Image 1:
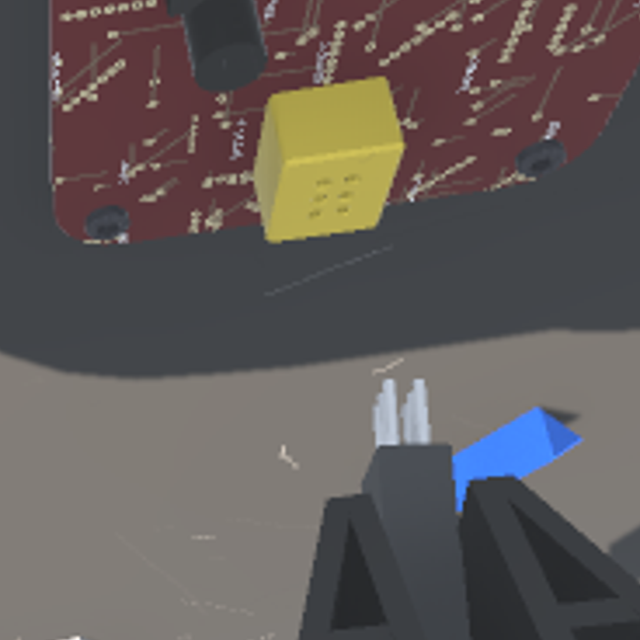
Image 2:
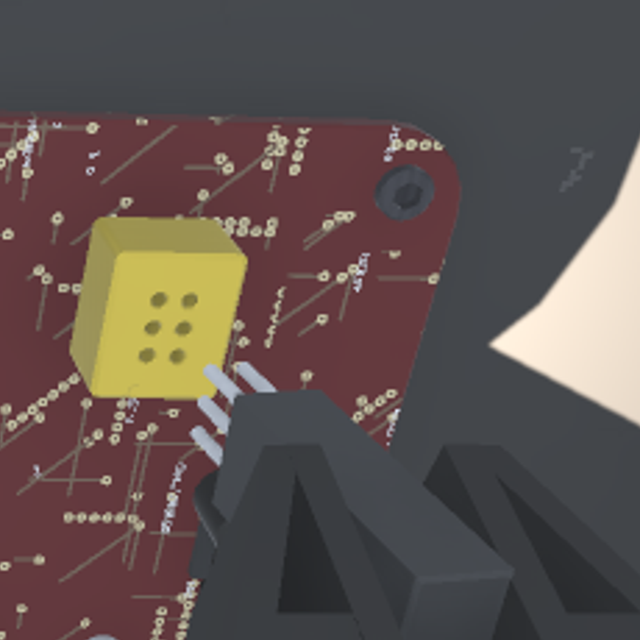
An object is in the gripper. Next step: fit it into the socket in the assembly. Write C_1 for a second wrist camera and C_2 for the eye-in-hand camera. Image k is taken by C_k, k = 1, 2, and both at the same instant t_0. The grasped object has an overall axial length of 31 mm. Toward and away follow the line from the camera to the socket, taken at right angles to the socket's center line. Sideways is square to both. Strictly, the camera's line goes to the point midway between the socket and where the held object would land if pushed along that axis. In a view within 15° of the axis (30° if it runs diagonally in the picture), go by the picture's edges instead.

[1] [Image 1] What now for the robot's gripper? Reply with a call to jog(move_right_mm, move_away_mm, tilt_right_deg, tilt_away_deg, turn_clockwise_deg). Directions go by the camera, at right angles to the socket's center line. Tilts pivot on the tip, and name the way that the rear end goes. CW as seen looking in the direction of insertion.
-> jog(-1.4, -4.1, 7, 2, 1)
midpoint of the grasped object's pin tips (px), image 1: [398, 394]
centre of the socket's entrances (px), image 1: [333, 197]
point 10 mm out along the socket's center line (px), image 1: [355, 287]
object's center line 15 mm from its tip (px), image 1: [411, 546]
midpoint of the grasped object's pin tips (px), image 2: [219, 400]
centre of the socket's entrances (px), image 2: [168, 329]
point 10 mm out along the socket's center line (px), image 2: [204, 384]
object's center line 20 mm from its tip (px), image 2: [356, 542]
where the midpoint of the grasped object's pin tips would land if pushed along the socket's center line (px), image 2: [146, 289]
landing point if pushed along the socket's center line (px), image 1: [353, 215]
